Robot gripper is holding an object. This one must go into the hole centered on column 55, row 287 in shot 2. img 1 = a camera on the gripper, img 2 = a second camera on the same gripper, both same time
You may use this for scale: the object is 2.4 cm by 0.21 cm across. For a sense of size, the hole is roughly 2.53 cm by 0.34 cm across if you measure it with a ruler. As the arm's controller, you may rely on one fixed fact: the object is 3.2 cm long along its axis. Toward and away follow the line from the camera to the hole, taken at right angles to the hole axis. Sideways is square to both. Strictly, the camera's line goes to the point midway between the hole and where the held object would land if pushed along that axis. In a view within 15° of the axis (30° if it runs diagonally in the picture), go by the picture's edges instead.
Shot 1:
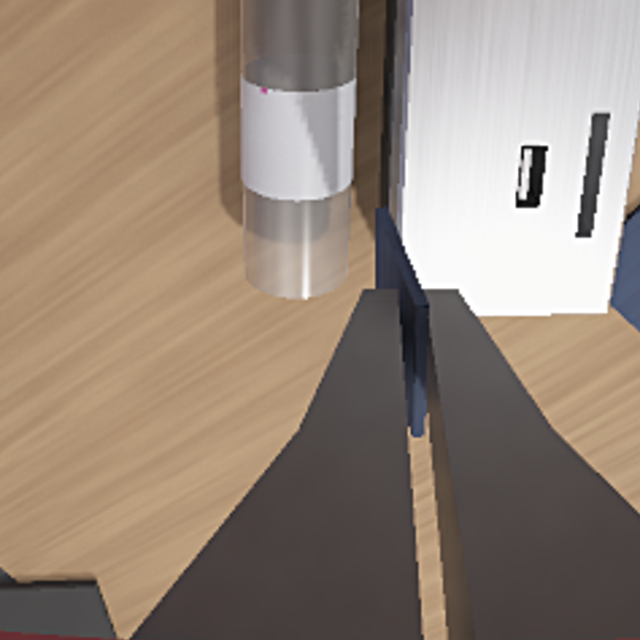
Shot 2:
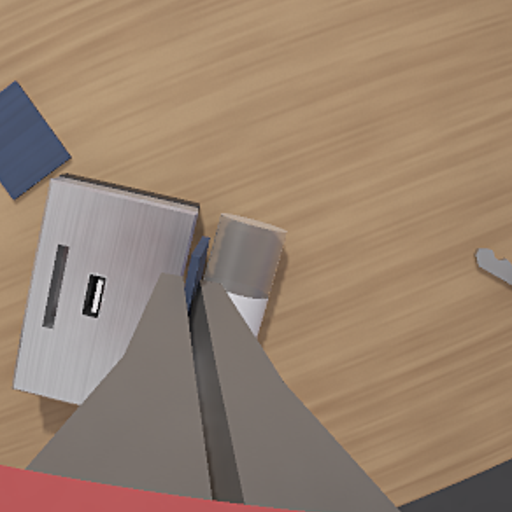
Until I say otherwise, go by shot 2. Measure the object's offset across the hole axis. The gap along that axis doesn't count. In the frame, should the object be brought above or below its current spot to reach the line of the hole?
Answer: Below
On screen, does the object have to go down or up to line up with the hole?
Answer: Down
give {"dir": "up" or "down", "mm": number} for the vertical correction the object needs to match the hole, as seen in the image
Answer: {"dir": "down", "mm": 4.4}
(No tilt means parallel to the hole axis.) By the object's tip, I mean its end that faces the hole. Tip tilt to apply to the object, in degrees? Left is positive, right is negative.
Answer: +5.5°
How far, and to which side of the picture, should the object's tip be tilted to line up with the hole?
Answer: 5.5° to the left
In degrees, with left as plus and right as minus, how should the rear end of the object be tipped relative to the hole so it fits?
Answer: -5.5°
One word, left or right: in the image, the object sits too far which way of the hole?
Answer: right
